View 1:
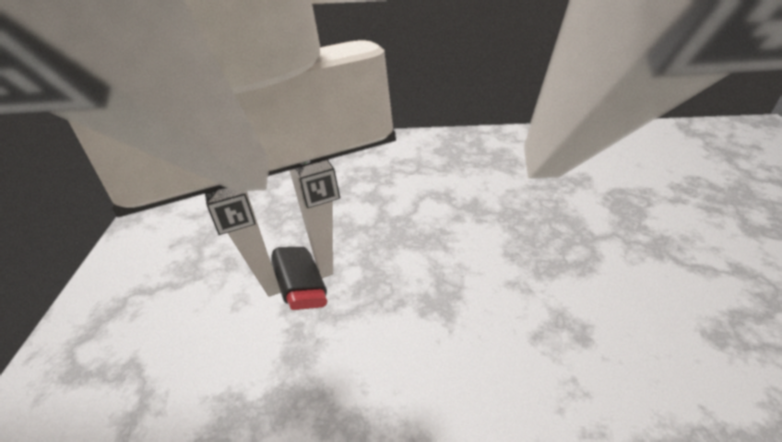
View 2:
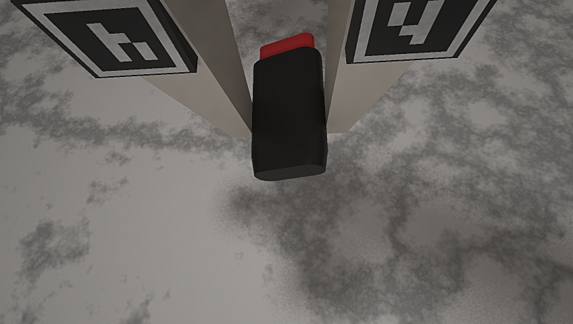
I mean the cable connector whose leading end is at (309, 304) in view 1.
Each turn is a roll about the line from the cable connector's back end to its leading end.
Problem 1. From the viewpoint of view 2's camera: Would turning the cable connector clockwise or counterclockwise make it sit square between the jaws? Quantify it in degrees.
Clockwise, 20°
